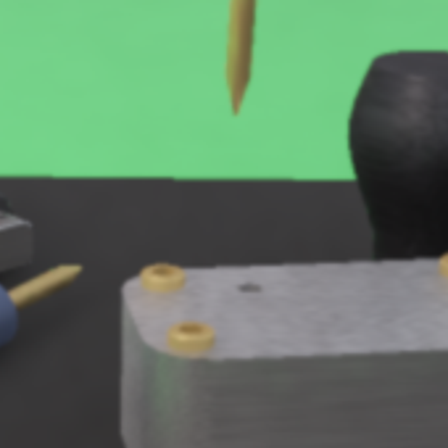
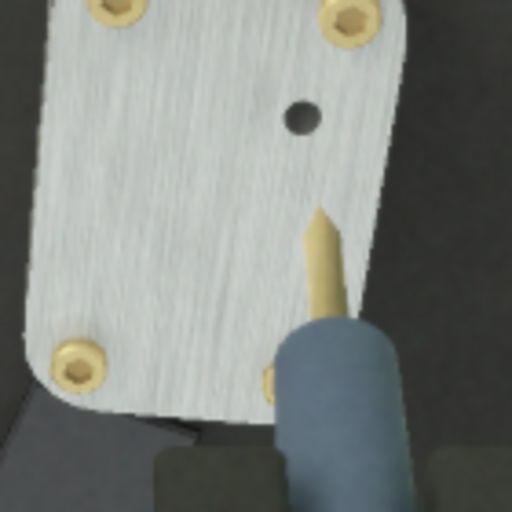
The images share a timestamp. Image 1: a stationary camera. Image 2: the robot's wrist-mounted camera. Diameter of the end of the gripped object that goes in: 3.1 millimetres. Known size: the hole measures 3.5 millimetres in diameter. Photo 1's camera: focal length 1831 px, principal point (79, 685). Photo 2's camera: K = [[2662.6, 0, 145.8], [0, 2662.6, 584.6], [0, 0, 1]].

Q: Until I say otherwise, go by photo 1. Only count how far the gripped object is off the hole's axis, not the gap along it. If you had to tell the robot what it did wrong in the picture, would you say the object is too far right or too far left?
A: I'd say it's too far left.

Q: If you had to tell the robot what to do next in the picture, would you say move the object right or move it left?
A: I'd say move it right.

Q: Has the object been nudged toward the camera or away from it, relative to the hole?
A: Toward it
